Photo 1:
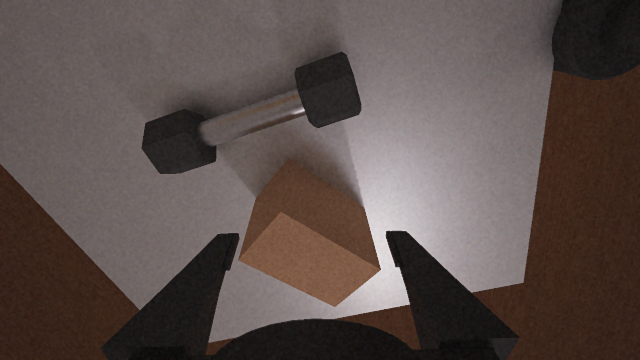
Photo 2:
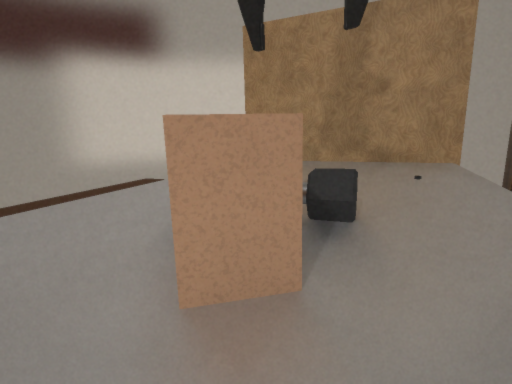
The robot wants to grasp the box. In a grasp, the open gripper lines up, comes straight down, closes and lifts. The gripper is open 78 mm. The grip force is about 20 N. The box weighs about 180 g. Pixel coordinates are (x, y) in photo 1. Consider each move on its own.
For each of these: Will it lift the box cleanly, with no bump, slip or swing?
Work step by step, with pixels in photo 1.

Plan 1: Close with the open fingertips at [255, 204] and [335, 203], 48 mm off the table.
Way in: clear.
The fingers overlap it by 48 mm from their tips.
They meet a corner or a slope.
That's too steep for friction to hold.
Answer: No

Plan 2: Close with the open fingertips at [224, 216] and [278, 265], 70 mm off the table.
Way in: clear.
The fingers overlap it by 27 mm from their tips.
They meet a corner or a slope.
That's too steep for friction to hold.
Answer: No

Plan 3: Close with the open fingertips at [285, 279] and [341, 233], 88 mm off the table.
Way in: clear.
The fingers overlap it by 8 mm from their tips.
Width at the pads: 66 mm
Once gripped, the pads press on it about 5° from head-on.
Weight: about 180 g
Center of mass: [311, 229], 2 mm horizontally from the middle of where it's gripped
The pads can hold that.
Answer: Yes

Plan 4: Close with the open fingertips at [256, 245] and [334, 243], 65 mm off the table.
Way in: a finger hits the box at [337, 268].
Answer: No

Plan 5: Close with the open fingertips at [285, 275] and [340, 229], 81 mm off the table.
Way in: clear.
The fingers overlap it by 16 mm from their tips.
Width at the pads: 66 mm
Once gripped, the pads press on it head-on.
Weight: about 180 g
Center of mass: [311, 229], 4 mm horizontally from the middle of where it's gripped
The pads can hold that.
Answer: Yes
